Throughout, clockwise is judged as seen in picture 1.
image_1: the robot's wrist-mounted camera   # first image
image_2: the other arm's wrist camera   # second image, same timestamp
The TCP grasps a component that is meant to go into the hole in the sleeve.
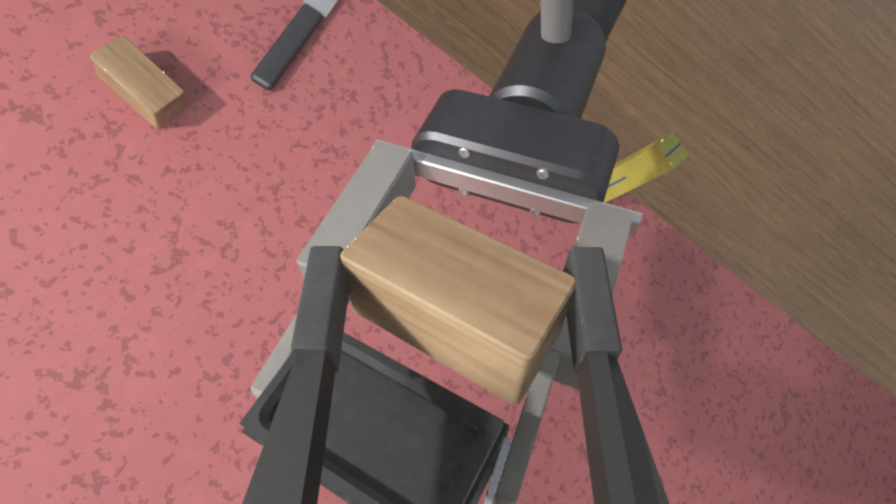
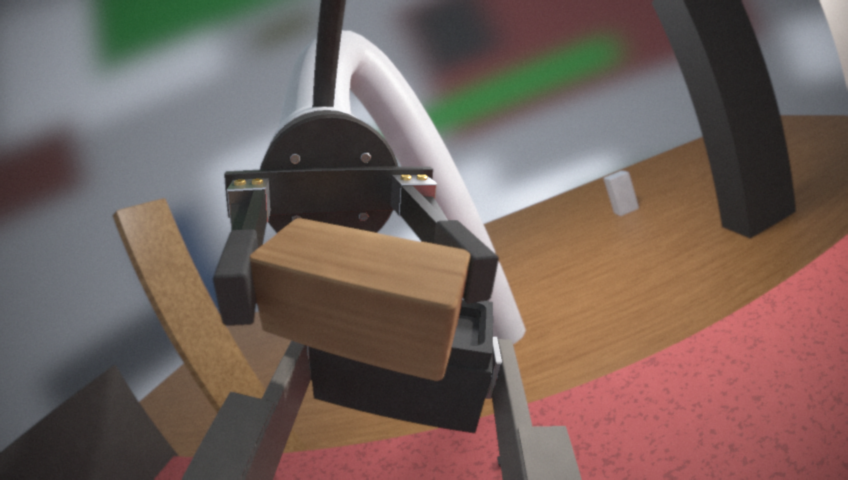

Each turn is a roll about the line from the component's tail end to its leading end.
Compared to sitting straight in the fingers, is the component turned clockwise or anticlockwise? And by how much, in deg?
32° clockwise
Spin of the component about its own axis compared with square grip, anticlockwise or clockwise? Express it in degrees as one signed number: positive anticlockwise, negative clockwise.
-32
